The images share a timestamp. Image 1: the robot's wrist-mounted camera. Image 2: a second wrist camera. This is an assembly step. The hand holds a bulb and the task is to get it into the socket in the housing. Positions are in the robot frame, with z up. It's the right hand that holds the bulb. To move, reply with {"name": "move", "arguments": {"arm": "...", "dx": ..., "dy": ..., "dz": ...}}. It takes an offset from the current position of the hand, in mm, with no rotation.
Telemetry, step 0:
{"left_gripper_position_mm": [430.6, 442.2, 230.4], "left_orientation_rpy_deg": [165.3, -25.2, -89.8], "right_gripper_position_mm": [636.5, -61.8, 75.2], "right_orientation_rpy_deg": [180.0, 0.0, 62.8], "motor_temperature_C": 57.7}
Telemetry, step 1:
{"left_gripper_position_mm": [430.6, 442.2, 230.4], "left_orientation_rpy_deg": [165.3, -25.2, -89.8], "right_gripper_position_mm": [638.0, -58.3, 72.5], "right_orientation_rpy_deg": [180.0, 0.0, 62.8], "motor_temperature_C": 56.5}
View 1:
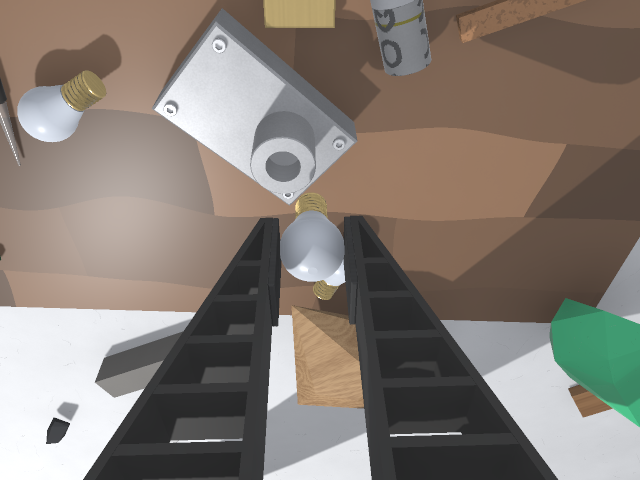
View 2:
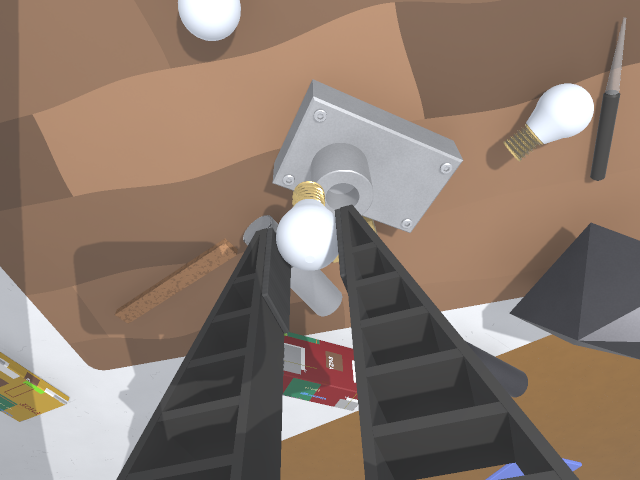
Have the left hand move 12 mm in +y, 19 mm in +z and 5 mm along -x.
{"name": "move", "arguments": {"arm": "left", "dx": -5.0, "dy": 12.0, "dz": 19.0}}
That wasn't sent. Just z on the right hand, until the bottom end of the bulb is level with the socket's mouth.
{"name": "move", "arguments": {"arm": "right", "dx": 0.0, "dy": 0.0, "dz": -8.6}}
